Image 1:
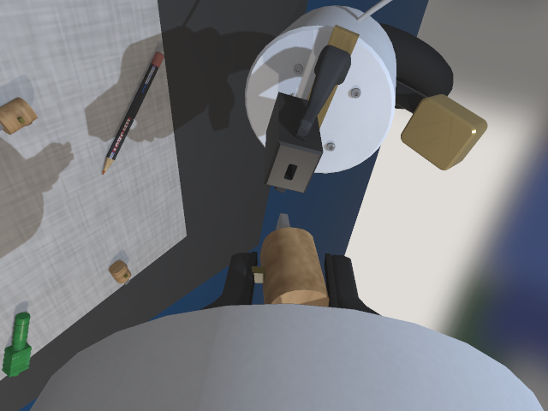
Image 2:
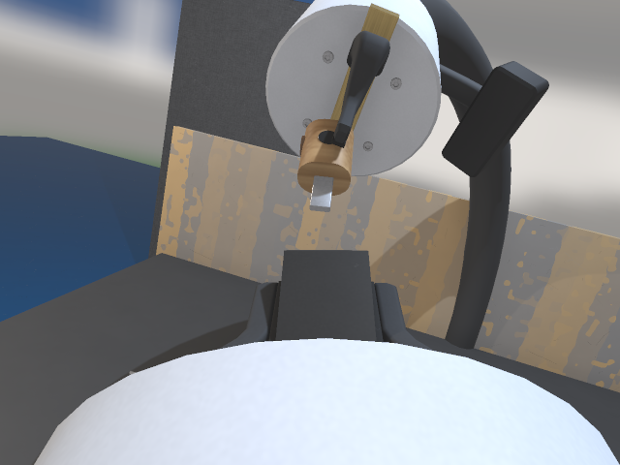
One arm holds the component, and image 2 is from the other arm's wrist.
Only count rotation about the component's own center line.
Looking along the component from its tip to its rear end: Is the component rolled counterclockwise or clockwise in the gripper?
counterclockwise
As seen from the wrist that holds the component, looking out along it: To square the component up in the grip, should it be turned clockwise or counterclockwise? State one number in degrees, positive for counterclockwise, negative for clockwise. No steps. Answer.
13
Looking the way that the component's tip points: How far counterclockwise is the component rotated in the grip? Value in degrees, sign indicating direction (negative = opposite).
-13
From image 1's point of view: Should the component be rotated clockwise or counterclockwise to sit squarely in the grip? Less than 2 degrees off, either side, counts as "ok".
counterclockwise
